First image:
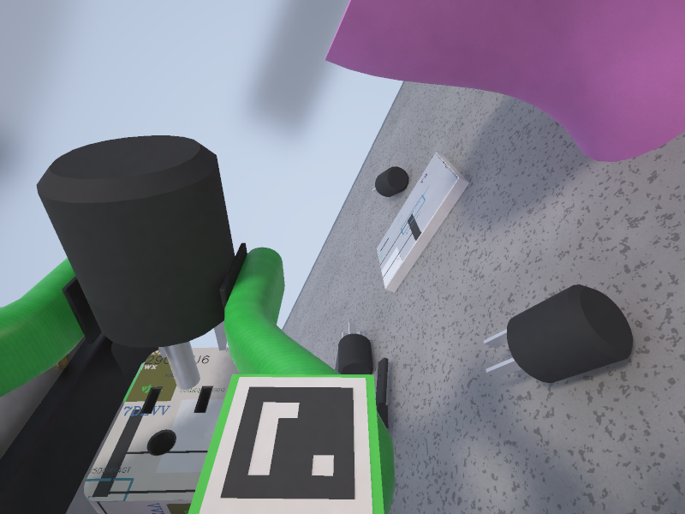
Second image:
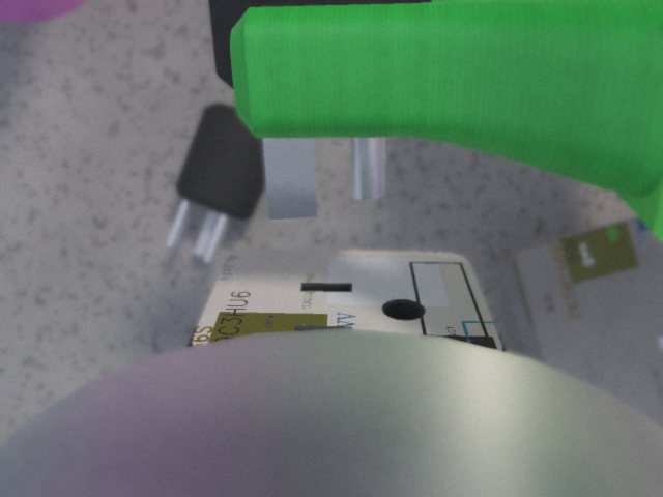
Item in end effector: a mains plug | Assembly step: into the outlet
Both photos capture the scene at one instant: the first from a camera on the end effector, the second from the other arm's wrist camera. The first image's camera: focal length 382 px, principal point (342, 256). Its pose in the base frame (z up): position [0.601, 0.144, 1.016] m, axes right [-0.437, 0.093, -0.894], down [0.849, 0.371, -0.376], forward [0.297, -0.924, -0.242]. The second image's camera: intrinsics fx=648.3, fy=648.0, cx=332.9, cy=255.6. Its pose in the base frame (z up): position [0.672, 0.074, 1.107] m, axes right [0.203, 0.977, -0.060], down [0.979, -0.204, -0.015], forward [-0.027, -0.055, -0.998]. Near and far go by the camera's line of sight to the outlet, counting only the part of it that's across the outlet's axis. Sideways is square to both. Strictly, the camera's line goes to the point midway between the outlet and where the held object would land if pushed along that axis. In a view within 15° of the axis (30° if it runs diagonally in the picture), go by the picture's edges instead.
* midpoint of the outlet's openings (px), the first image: (170, 418)
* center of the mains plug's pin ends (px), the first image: (193, 361)
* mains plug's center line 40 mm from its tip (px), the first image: (143, 198)
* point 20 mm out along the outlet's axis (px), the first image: (148, 361)
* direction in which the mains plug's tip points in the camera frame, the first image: [0.00, 0.84, 0.54]
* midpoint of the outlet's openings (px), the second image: (361, 308)
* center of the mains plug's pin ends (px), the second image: (326, 199)
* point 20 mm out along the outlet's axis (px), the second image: (365, 171)
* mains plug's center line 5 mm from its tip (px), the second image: (325, 165)
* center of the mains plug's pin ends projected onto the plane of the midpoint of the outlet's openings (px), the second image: (326, 286)
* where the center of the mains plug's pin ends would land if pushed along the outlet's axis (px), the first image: (204, 398)
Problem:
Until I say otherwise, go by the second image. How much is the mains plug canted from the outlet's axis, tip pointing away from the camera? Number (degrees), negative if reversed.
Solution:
1
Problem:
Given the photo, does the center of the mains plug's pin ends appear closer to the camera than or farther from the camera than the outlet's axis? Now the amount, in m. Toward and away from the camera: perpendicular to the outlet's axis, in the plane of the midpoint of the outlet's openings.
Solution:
farther, 0.0065 m
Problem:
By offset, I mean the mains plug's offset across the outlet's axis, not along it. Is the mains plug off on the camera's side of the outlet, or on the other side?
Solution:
the other side
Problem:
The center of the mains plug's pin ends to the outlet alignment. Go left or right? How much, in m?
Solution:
right, 0.0051 m
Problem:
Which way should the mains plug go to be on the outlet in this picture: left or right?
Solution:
right
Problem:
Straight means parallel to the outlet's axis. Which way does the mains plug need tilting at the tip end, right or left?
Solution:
Left
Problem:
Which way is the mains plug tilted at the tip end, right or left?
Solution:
Right
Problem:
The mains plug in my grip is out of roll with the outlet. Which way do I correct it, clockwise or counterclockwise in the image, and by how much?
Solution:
Clockwise, by 8°.
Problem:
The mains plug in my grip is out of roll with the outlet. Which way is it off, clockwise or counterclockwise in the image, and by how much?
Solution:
Counterclockwise, by 8°.
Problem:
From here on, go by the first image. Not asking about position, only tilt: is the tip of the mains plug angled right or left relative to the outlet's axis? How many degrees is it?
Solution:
0 deg
